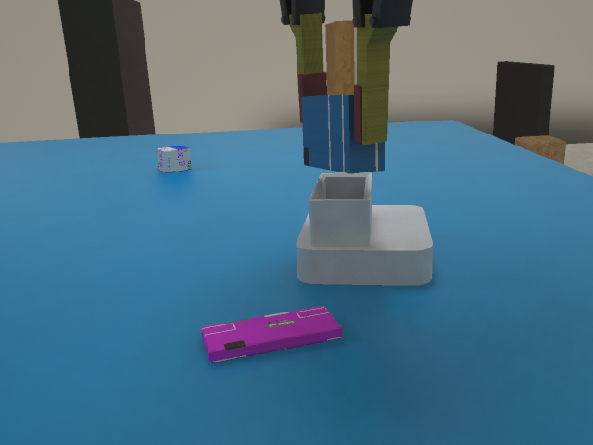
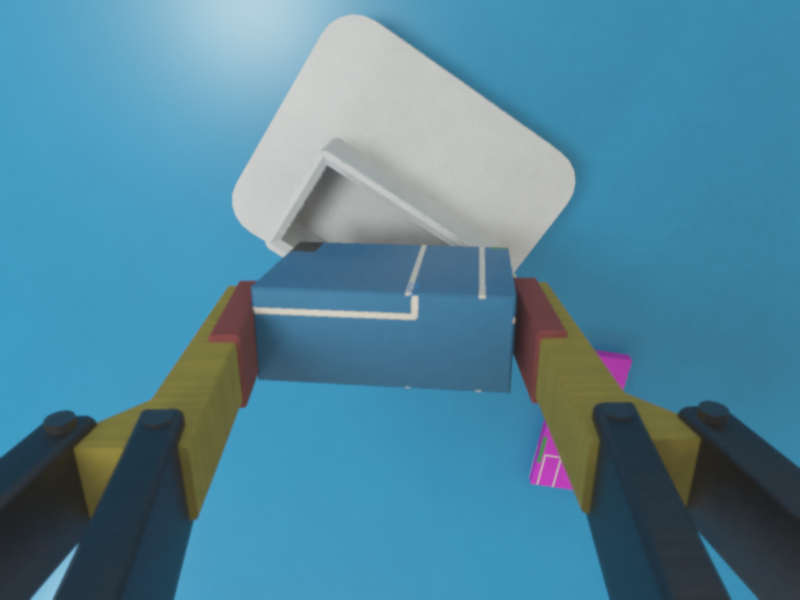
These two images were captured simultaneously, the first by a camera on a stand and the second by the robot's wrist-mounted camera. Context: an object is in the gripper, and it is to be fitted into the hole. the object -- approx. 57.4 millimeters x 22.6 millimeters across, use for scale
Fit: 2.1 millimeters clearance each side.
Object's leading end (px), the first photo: (341, 167)
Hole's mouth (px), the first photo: (342, 185)
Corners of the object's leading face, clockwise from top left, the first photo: (305, 165), (334, 162), (383, 170), (350, 173)
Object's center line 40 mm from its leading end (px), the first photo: (340, 99)
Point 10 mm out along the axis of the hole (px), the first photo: (342, 169)
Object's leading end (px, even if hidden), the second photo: (402, 283)
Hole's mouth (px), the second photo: (391, 261)
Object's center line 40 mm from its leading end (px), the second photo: (382, 336)
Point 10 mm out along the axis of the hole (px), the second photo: (390, 272)
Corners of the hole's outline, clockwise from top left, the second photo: (325, 166), (502, 281), (451, 348), (279, 241)
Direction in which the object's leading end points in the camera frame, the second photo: [0.11, -0.32, 0.94]
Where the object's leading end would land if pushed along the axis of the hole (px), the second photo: (403, 269)
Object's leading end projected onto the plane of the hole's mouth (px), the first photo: (342, 187)

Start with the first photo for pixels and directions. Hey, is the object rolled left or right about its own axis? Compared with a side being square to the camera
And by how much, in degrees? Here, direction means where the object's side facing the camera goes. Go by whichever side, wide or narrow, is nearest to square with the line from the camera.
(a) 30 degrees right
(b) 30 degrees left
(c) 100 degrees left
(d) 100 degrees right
a

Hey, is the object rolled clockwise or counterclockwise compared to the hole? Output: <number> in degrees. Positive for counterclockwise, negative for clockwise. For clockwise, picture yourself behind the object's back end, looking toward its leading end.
34

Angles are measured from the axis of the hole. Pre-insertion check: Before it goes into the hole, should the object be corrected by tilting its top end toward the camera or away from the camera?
Its top end should be tilted 5° toward the camera.

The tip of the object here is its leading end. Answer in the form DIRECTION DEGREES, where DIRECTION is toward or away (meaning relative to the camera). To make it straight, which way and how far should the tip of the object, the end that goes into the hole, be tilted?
away 5

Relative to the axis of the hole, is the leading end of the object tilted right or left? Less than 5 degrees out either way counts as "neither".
neither

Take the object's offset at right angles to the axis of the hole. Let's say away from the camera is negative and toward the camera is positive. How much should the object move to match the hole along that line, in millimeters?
-4 mm
